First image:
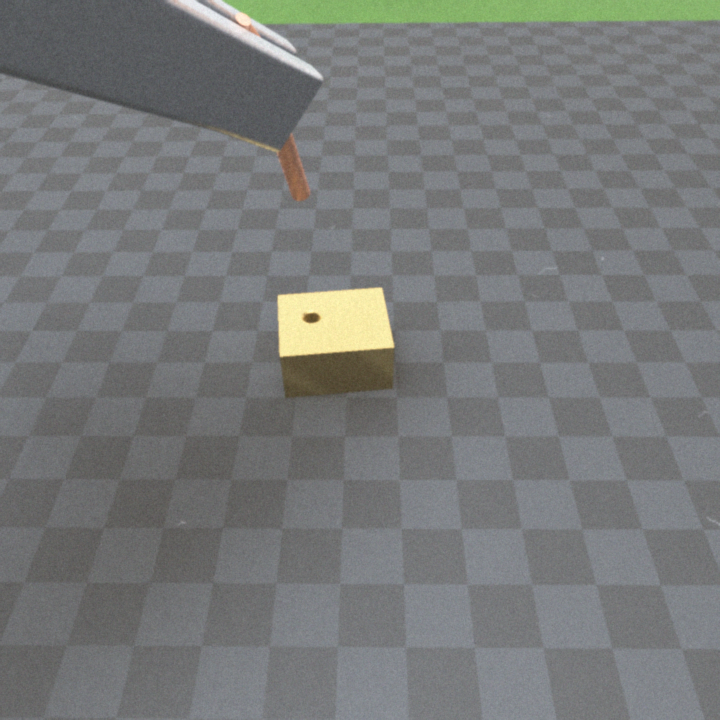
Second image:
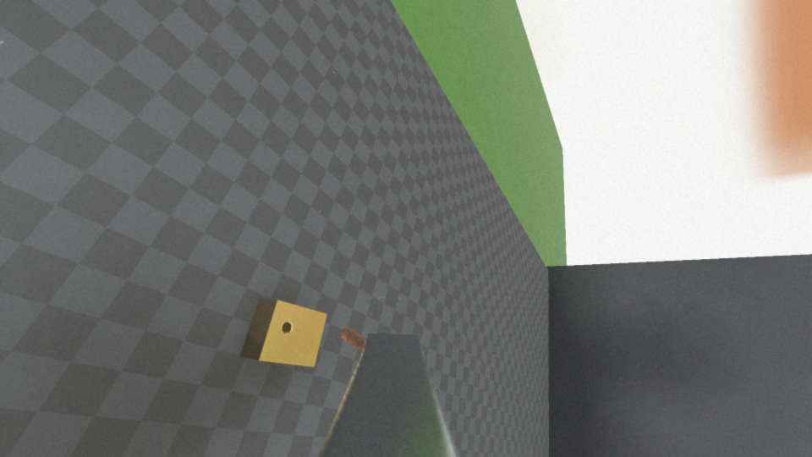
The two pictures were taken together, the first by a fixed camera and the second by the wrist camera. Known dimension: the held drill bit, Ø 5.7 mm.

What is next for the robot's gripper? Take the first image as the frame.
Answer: Swing the held drill bit's tail end 10° to the right and 17° further from the camera, pivoting on its leading end. Shift the held drill bit 1 mm nearer to the camera. Then push it straight in.
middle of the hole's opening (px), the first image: [311, 316]
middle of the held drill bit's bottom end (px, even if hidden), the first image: [301, 195]
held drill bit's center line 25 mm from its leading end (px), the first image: [280, 132]
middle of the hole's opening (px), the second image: [287, 327]
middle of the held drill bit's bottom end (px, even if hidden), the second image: [344, 332]
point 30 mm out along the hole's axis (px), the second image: [321, 331]
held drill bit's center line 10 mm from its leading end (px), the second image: [355, 339]
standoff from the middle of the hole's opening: 47 mm
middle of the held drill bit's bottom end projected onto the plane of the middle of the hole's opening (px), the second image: [287, 326]
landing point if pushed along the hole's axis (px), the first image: [310, 315]
